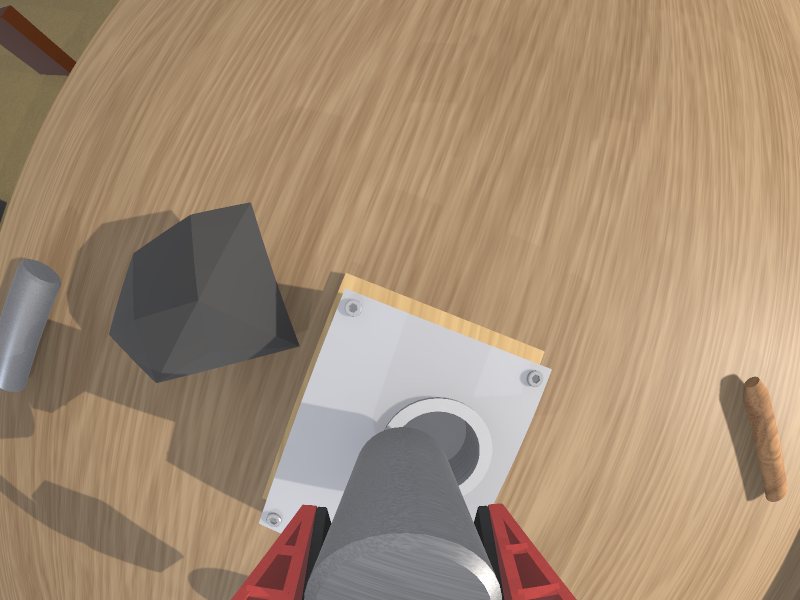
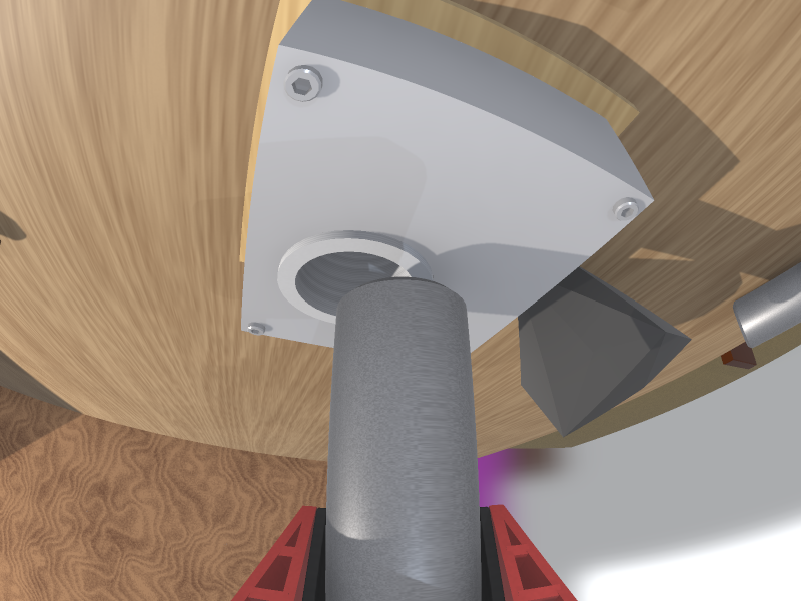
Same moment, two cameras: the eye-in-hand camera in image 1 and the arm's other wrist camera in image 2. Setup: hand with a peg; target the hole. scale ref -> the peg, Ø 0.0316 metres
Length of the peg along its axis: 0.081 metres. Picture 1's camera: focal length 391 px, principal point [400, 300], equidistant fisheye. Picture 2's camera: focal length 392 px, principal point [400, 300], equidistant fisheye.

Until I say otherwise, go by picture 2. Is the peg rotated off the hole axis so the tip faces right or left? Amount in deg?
0.7° left
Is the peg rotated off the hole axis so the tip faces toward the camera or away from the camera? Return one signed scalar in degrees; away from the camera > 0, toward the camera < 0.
-2.8
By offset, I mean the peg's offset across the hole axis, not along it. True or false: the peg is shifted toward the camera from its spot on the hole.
True
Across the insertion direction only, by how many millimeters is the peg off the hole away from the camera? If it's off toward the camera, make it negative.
-4.2 mm
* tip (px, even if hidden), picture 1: [402, 469]
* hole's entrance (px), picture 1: [436, 453]
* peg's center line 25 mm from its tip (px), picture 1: [402, 496]
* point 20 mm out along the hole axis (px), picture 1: [442, 473]
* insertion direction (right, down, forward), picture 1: [-0.01, 0.06, 1.00]
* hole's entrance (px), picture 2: [354, 289]
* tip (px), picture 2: [401, 306]
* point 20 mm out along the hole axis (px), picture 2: [349, 359]
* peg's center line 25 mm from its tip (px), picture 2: [402, 406]
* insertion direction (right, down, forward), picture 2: [0.00, -0.85, 0.52]
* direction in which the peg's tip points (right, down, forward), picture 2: [0.00, -0.88, 0.48]
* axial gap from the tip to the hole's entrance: 7.2 mm
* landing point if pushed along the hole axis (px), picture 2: [401, 282]
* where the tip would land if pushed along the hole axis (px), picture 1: [402, 462]
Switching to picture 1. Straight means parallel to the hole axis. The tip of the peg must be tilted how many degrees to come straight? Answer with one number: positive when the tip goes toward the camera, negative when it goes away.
+2.9°
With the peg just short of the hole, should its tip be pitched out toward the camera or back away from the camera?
Out toward the camera
